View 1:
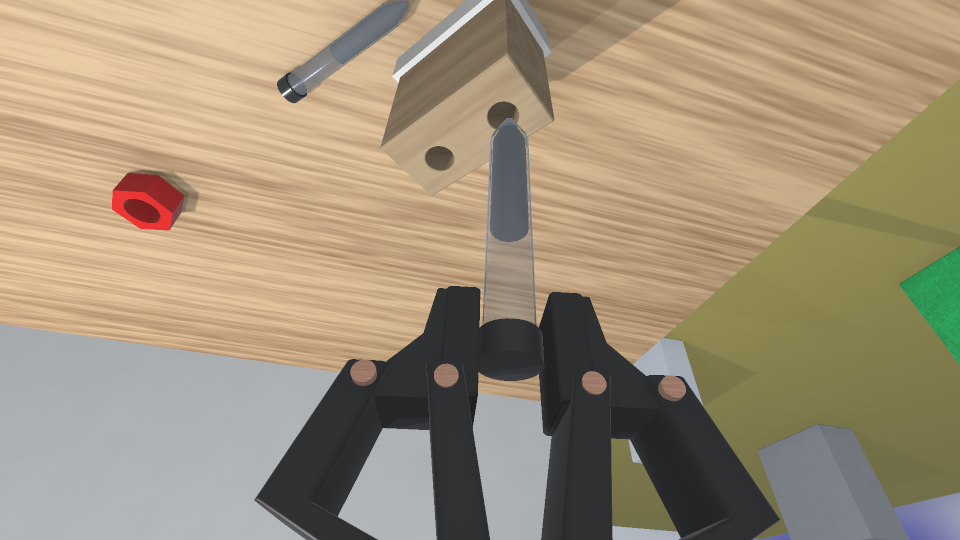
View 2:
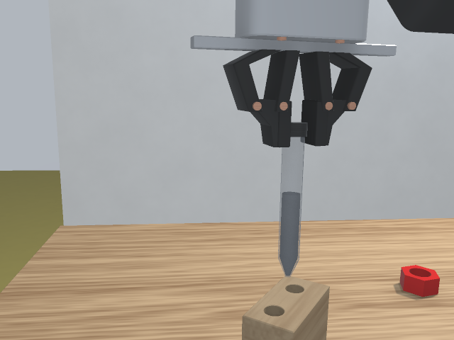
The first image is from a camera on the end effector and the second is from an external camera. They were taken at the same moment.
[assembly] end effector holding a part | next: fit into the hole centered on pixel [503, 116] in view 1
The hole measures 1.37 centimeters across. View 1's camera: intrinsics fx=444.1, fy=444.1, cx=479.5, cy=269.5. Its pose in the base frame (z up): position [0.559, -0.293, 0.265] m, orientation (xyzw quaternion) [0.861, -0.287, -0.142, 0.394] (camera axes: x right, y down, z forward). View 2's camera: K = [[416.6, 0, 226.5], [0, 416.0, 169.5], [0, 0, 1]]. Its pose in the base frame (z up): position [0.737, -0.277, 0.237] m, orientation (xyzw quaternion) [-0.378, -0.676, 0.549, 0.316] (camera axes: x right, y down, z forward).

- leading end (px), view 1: [509, 121]
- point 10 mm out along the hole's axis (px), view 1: [503, 129]
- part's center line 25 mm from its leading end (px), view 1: [509, 167]
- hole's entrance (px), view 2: [273, 310]
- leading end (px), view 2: [287, 276]
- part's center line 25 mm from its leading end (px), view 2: [289, 237]
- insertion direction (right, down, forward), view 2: [-0.01, 0.98, 0.20]
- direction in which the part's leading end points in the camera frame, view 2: [-0.02, 0.99, 0.15]
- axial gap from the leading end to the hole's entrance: 32.5 mm
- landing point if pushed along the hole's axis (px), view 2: [285, 324]
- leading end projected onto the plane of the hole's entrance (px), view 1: [507, 77]
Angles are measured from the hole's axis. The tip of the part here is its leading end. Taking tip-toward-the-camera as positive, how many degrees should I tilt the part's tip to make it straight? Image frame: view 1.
-2 degrees
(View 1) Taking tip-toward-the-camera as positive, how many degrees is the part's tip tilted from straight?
2 degrees
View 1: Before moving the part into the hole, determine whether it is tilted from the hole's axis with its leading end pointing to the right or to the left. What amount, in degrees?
right, 1°
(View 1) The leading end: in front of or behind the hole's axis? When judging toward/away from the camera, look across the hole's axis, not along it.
in front
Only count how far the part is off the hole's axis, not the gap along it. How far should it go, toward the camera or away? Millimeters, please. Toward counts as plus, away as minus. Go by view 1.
-17.2 mm
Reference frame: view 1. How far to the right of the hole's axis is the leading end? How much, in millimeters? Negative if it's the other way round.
2.1
